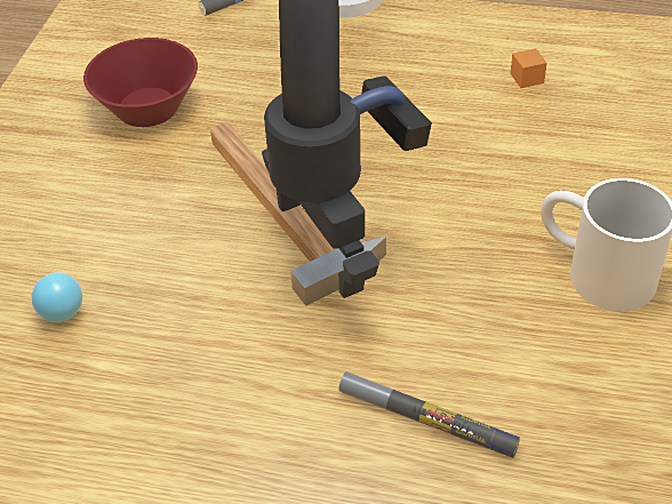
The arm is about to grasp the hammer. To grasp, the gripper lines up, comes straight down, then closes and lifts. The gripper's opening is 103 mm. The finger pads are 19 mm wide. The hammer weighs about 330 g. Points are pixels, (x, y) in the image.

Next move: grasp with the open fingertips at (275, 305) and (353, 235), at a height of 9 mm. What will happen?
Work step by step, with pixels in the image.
Way in: clear.
The fingers overlap it by 14 mm from their tips.
Width at the pads: 56 mm
Once gripped, the pads press on it about 15° from head-on.
Weight: about 330 g
Center of mass: (325, 259), 12 mm horizontally from the middle of where it's gripped
The pads can hold that.
Answer: It's held firmly, and lifts cleanly.
